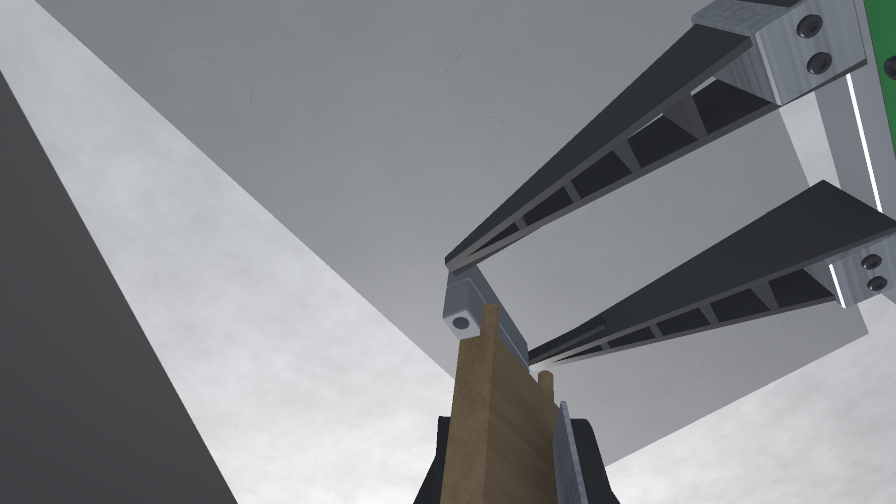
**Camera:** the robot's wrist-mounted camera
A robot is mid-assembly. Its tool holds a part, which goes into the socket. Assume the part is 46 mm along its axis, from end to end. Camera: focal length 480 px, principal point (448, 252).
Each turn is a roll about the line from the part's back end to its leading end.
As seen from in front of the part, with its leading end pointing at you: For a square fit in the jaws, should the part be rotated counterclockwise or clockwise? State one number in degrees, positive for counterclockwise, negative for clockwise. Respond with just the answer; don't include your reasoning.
31

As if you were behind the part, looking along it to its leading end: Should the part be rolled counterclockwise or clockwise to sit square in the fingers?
clockwise

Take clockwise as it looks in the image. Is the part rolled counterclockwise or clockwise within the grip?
counterclockwise

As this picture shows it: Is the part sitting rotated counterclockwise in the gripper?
yes
